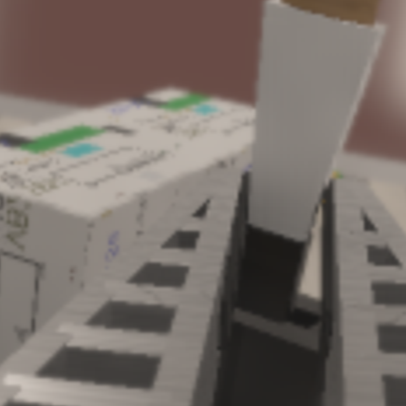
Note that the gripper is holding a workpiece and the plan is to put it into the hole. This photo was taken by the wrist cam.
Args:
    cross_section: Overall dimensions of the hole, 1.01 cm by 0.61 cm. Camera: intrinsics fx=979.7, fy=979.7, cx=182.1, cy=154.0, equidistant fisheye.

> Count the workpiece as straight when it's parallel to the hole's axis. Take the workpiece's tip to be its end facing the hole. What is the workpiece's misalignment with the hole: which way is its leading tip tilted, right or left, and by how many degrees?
Left, 3.4 degrees

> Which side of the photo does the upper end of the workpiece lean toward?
The right.

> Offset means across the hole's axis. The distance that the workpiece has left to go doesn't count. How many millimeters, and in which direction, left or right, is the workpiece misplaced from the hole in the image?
3.9 mm, left

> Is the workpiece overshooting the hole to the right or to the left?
left

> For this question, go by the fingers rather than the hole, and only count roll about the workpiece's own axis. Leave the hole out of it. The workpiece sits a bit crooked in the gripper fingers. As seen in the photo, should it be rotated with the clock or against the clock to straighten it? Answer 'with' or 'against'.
against

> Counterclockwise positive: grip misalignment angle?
-15.7°

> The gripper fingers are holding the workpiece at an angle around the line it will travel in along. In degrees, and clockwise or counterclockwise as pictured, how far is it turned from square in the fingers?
15.7 degrees, clockwise

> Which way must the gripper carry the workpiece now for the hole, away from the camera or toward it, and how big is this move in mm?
Away from the camera, 6.8 mm.

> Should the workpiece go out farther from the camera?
Yes

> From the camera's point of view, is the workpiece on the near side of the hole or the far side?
The near side.

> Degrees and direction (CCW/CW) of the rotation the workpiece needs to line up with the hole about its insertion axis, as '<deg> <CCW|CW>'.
11.1 CW

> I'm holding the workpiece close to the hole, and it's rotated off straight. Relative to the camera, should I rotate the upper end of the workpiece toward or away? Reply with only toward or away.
away

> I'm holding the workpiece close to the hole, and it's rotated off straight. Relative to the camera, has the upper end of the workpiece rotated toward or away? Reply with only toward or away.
toward
